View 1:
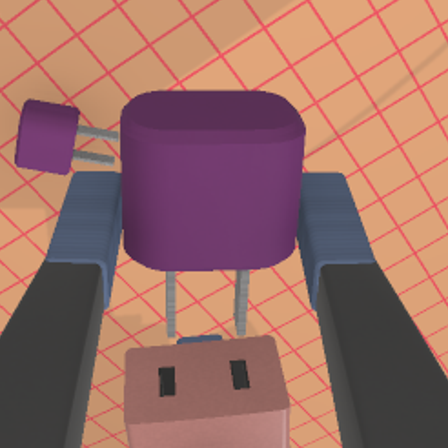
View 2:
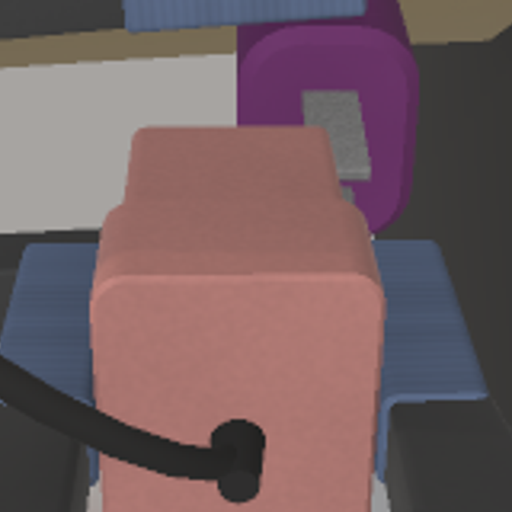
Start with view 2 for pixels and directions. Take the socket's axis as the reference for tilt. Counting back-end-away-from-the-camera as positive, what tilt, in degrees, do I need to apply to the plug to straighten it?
5 degrees
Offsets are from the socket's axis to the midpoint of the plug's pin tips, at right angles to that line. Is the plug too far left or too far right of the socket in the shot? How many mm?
Right, 11 mm
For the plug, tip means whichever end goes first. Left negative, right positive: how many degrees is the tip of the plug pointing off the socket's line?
-2°
